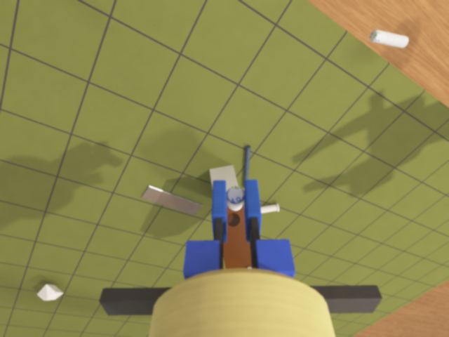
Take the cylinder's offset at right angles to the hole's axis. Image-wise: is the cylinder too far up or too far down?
Too far up
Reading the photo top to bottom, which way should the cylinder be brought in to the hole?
Toward the bottom
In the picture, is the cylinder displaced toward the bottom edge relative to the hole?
No
